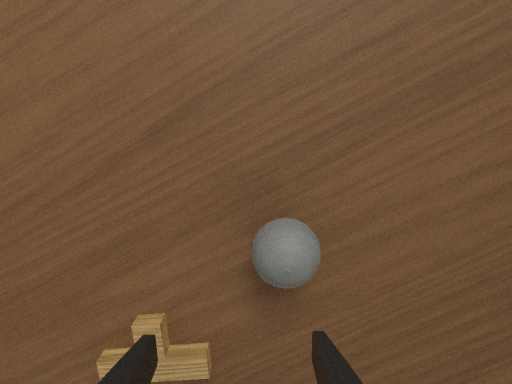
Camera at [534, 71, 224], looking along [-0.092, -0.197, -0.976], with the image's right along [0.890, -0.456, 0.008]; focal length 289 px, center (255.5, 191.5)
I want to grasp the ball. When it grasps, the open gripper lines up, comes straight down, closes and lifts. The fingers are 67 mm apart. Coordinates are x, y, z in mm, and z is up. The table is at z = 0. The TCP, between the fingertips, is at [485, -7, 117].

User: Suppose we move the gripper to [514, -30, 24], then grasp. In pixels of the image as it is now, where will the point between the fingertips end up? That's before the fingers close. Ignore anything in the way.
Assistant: [291, 263]

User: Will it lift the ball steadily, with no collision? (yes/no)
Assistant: yes
